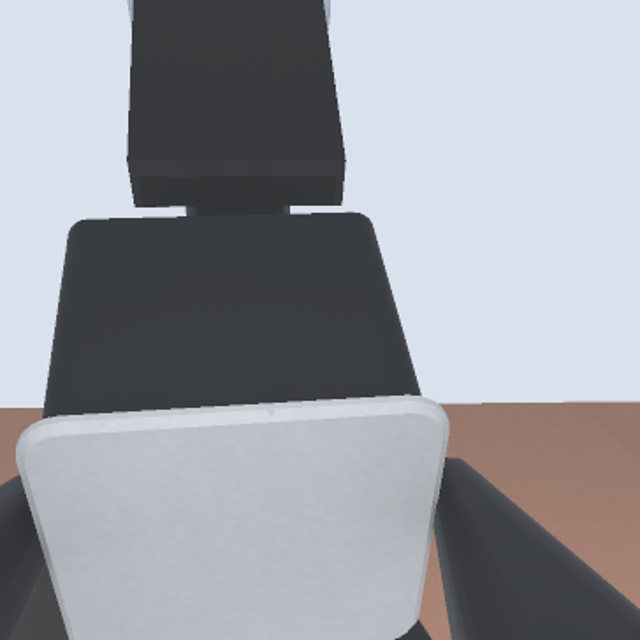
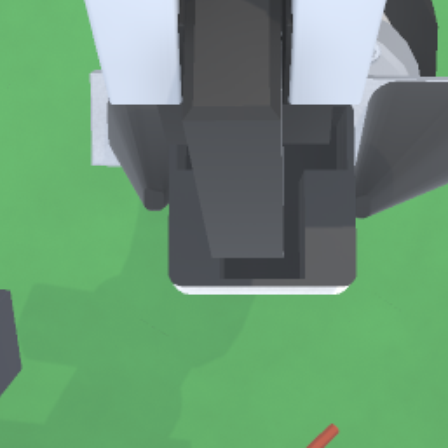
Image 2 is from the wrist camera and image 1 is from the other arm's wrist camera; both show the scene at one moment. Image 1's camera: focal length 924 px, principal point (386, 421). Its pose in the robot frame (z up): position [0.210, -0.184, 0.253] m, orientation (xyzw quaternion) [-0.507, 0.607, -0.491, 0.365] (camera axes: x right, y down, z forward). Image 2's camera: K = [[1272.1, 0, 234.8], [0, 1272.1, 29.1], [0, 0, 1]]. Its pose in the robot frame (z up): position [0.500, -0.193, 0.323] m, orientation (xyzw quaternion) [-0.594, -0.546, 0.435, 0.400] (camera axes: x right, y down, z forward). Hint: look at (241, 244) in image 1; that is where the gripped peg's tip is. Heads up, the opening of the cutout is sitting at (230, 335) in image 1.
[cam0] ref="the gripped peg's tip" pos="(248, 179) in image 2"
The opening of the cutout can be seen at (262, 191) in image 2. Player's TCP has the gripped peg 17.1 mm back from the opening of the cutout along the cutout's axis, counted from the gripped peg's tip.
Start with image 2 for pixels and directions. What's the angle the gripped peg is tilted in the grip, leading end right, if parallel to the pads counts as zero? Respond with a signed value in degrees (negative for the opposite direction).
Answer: 2
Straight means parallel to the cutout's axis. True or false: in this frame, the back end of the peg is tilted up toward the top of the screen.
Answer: True
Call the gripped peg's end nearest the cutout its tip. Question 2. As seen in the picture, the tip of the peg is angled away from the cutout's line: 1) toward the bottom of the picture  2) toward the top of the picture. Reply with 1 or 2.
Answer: 1
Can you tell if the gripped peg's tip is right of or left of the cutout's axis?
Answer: Left
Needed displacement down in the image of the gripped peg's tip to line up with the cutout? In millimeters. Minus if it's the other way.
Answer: 0.6
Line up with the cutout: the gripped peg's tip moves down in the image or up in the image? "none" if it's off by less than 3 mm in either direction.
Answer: none
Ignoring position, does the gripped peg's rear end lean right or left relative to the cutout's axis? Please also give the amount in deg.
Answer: Left, 1 degree
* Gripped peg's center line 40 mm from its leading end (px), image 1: (231, 40)
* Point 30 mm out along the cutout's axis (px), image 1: (220, 194)
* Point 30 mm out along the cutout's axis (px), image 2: (263, 176)
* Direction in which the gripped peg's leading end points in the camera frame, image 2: [0.04, 0.42, 0.91]
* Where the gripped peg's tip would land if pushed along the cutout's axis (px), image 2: (248, 188)
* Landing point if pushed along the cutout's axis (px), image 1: (250, 330)
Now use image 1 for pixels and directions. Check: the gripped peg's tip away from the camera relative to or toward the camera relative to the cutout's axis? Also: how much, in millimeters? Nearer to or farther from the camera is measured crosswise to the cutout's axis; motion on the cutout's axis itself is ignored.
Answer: Toward, 0.5 mm
